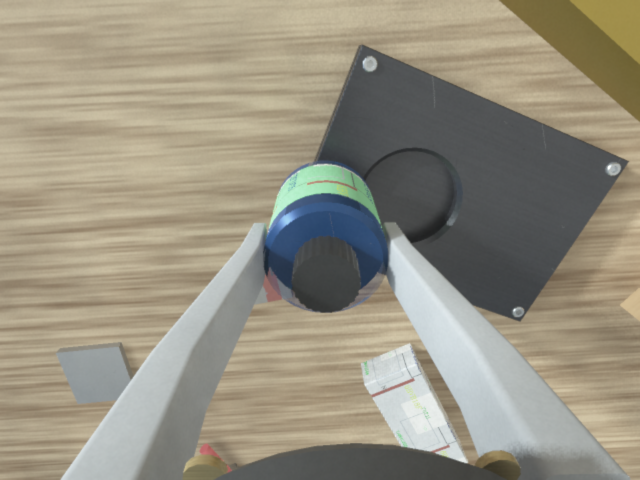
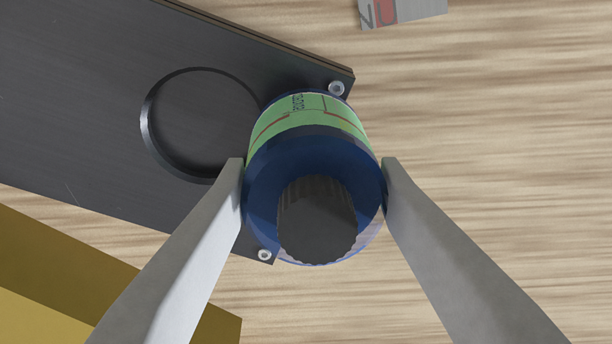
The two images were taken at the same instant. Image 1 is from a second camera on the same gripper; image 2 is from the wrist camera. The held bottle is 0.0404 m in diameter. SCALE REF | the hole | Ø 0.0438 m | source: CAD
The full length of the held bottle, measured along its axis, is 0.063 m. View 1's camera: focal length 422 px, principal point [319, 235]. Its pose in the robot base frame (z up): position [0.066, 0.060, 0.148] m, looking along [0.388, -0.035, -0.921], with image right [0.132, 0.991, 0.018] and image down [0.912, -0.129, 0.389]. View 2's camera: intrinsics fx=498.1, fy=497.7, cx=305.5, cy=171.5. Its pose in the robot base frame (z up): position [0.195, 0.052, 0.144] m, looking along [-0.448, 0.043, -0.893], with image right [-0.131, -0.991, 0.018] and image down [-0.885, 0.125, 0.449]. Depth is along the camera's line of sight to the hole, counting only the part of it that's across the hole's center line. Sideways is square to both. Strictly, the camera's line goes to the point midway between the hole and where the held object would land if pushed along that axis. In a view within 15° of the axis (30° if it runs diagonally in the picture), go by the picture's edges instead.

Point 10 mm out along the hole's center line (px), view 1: [414, 208]
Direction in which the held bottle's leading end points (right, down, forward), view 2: [-0.04, -0.41, 0.91]
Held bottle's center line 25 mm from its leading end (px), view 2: [310, 169]
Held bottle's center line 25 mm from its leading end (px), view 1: [325, 230]
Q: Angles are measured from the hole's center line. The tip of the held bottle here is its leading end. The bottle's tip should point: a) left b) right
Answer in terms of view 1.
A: a
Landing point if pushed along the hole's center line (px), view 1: [323, 198]
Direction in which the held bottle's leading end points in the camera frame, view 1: [0.00, -0.43, 0.90]
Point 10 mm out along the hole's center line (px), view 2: [200, 139]
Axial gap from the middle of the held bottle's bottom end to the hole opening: 9.3 mm
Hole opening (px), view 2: [204, 129]
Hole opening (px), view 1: [409, 200]
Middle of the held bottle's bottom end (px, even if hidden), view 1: [324, 205]
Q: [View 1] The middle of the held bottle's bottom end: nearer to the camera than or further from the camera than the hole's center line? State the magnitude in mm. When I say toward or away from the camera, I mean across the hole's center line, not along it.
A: 15.9 mm nearer
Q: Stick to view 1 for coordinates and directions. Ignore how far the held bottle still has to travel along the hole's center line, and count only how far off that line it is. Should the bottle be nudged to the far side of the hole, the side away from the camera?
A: Yes
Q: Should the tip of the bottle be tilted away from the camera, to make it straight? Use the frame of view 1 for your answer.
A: Yes
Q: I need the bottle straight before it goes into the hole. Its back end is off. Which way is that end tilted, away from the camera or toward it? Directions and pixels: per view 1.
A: Away from the camera.
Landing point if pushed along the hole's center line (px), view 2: [306, 131]
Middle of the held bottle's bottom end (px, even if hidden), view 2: [307, 141]
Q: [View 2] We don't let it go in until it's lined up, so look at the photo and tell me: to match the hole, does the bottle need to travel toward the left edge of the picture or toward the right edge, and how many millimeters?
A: Toward the left edge, 37.8 mm
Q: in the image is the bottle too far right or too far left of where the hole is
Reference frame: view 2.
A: too far right
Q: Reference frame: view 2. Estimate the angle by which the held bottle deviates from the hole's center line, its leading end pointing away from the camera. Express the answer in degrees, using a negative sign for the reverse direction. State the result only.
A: 3
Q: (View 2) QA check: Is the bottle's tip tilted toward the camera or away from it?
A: The tip is tilted 3° away from the camera.
